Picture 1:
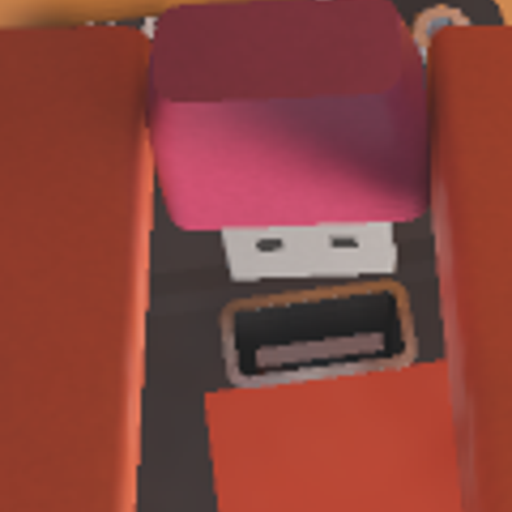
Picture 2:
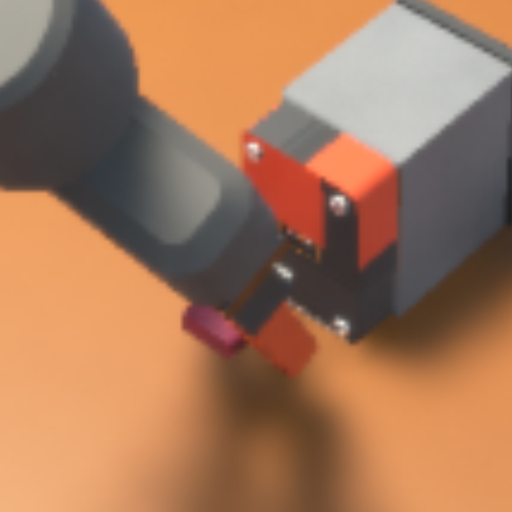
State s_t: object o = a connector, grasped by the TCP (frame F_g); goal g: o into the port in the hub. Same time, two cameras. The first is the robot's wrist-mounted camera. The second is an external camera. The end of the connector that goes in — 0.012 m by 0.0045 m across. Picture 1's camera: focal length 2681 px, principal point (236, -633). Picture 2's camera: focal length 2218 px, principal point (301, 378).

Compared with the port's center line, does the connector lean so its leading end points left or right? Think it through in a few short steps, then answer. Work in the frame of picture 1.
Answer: Leading end at (312, 248)
30 mm back along its center line: (276, 48)
If it were straight, that would be at (317, 42)
The difference has a component of 40.1 px left
At about 15.27 px/mm, that's 40.1 / 15.27 = 2.6 mm
Its back end leans asin(2.6 / 30) = 5° that way, so its leading end points right
Answer: Right
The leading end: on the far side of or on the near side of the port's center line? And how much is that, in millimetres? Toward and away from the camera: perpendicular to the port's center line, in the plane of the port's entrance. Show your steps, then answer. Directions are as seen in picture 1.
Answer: Picture 1: leading end at (312, 248), port at (317, 333)
Picture 2: leading end at (274, 267), port at (297, 241)
Let g be the gap along the axis, d the offset away from picture 1's camera, and s the offset to the right in picture 1
s ≈ -0.6 mm
In picture 1 it looks 5.9 mm out along the axis: 0.4 g + 0.92 d = 5.9
In picture 2 it looks 9.2 mm out along the axis: 0.87 g + 0.46 d + 0.19 s = 9.2
Solving: g = 9.5 mm, d = 2.3 mm
Answer: Far side, 2.3 mm
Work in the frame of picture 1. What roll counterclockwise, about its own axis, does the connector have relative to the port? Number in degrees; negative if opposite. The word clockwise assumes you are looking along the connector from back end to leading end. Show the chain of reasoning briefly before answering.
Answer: Across its leading end, its midline runs from (231, 251) to (393, 244)
Matched to the port, that would run from (231, 261) to (392, 234)
So it's rolled about 8° clockwise
Answer: -8
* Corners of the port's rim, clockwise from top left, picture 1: (230, 311), (394, 289), (406, 355), (239, 378)
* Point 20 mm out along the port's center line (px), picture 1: (321, 212)
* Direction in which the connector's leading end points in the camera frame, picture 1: [0.10, 0.68, 0.73]
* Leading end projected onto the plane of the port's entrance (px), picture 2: (298, 247)
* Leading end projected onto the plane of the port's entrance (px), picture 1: (310, 304)
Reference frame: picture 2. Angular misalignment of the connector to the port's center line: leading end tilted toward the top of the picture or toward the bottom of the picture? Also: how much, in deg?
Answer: Up, 4°
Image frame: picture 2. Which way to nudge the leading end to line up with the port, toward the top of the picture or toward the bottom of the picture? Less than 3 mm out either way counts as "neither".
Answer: neither
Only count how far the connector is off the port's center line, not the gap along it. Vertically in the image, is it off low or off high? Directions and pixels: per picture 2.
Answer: Low
